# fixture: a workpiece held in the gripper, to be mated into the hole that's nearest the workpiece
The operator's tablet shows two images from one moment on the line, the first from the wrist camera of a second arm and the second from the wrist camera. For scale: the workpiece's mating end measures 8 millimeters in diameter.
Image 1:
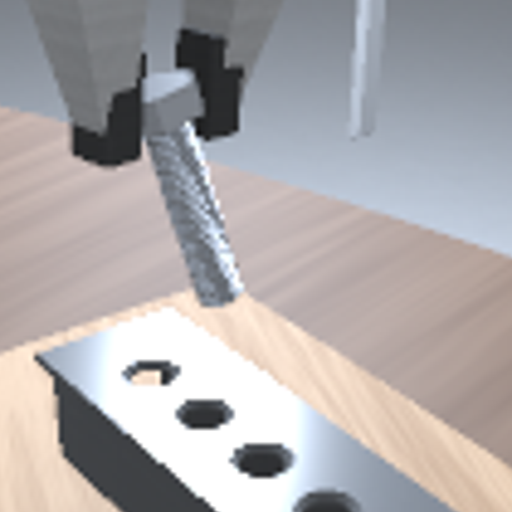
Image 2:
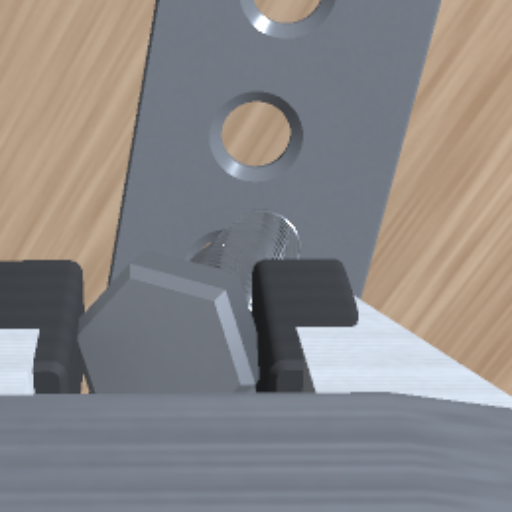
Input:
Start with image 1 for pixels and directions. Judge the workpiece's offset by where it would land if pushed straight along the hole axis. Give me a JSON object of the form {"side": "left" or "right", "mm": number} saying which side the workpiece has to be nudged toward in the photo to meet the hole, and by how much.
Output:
{"side": "left", "mm": 3}

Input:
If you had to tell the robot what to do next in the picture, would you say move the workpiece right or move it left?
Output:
I'd say move it left.

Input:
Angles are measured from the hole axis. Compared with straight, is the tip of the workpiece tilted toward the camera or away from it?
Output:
The tip is tilted 3° away from the camera.

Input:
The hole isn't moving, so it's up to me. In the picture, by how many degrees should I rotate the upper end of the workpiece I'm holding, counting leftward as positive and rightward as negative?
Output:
-16°

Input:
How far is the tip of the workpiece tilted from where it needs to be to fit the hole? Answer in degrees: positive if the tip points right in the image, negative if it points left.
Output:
+16°

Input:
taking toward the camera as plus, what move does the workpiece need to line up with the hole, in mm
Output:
-3 mm

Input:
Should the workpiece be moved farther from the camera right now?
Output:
Yes

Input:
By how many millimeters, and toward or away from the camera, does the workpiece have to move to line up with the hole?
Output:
3 mm away from the camera.
